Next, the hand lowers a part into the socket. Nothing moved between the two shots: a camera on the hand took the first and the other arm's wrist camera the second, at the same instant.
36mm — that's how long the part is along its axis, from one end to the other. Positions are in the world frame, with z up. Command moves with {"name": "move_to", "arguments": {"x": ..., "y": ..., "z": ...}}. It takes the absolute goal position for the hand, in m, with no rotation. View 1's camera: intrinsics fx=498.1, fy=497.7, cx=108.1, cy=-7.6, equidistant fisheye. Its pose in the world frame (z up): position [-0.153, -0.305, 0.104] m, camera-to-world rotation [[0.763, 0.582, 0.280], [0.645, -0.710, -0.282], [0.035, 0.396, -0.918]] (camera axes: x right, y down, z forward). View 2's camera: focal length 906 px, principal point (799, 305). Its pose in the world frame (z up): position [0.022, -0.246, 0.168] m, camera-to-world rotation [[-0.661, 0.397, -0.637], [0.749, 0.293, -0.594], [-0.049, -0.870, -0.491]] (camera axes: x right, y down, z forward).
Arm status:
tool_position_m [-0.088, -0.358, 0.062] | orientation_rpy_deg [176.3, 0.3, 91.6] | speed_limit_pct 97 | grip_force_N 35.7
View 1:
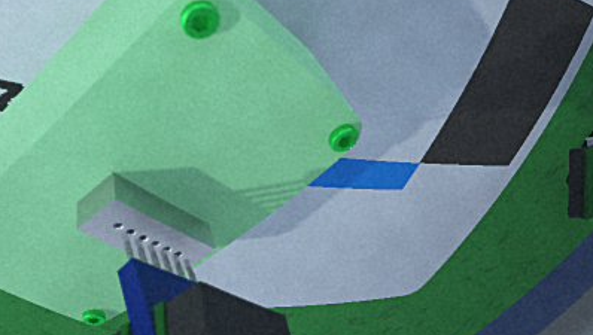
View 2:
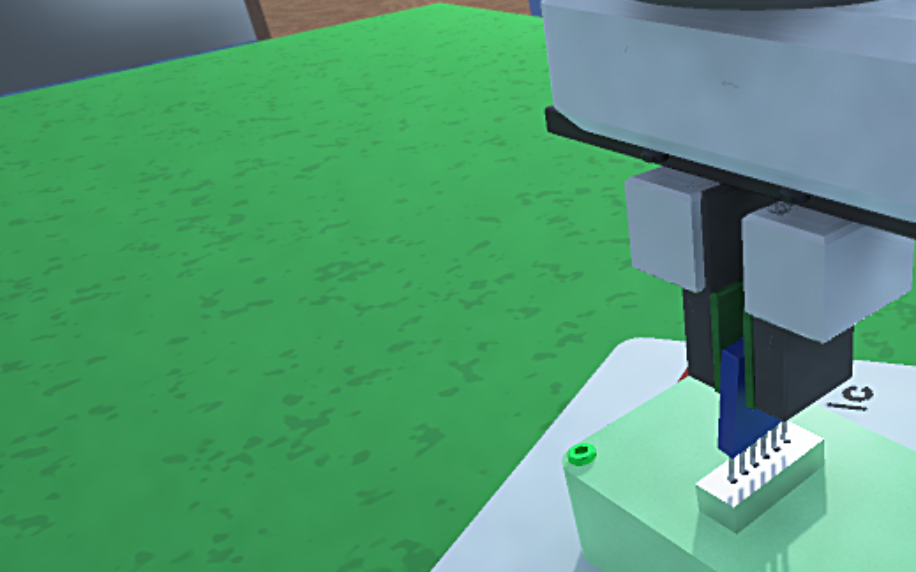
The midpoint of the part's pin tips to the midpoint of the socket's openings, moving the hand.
{"name": "move_to", "arguments": {"x": -0.089, "y": -0.358, "z": 0.060}}
